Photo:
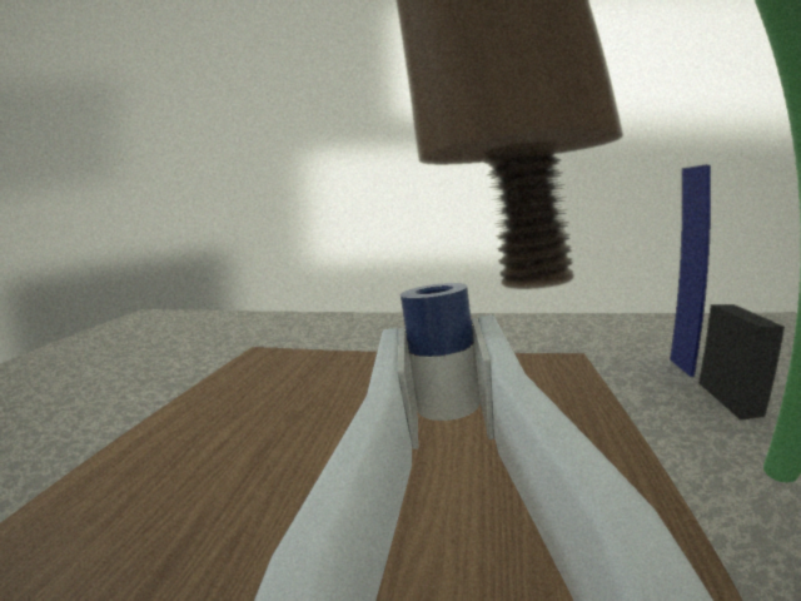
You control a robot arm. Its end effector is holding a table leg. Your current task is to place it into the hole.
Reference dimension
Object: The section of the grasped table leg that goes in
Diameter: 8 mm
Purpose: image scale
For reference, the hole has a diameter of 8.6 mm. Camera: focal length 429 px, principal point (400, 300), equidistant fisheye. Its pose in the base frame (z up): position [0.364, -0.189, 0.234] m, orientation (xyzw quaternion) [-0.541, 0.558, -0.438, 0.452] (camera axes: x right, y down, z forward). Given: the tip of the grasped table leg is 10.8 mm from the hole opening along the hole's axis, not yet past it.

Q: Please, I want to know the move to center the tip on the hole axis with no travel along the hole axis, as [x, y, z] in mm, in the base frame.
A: [65.0, 7.0, -2.1]
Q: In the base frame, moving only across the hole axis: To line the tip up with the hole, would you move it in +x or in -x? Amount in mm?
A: 65.0 mm +x
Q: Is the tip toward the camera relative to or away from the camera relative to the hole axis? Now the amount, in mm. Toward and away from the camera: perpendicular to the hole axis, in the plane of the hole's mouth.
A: 63.6 mm toward
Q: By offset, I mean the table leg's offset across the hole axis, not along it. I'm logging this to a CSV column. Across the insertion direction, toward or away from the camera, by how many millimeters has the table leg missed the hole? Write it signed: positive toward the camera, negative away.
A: 63.6
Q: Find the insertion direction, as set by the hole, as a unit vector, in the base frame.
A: [-0.02, -0.12, -0.99]
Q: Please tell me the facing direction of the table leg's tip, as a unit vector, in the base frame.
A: [-0.02, -0.12, -0.99]
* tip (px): (537, 281)
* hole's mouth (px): (433, 289)
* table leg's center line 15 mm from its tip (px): (519, 136)
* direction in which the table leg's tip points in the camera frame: [0.15, 0.97, 0.19]
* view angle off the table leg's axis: 79.5°
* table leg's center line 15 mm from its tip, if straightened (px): (519, 136)
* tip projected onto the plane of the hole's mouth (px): (544, 377)
